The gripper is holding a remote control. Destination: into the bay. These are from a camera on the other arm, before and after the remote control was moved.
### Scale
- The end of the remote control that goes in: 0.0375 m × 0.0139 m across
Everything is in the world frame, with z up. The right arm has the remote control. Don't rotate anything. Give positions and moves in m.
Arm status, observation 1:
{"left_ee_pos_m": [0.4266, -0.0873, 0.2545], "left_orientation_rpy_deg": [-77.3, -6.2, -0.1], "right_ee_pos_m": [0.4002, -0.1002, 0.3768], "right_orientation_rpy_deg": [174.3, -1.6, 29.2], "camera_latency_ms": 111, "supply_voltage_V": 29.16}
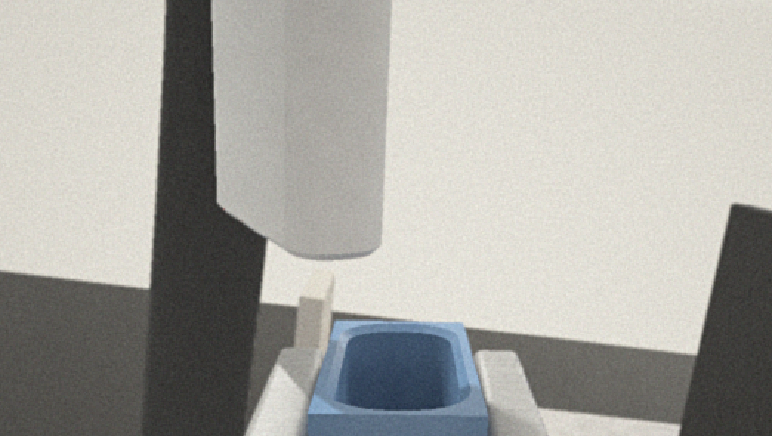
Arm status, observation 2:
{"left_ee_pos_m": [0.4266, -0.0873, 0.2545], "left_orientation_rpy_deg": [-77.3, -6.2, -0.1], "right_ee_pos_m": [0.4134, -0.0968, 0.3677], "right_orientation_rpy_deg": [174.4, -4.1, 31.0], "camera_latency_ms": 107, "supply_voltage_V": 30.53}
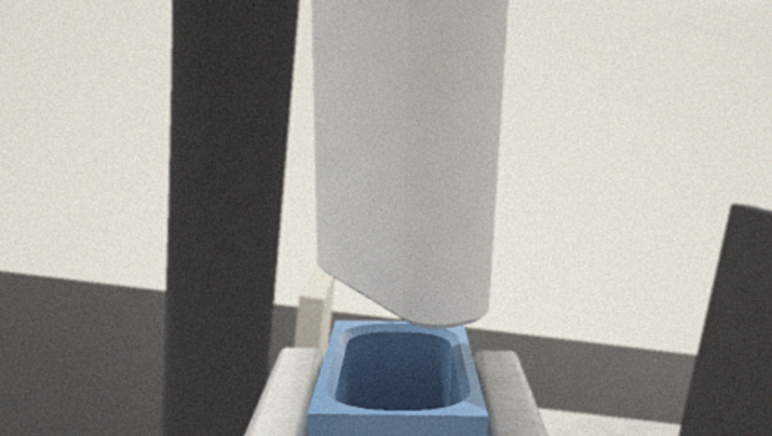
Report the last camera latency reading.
107 ms
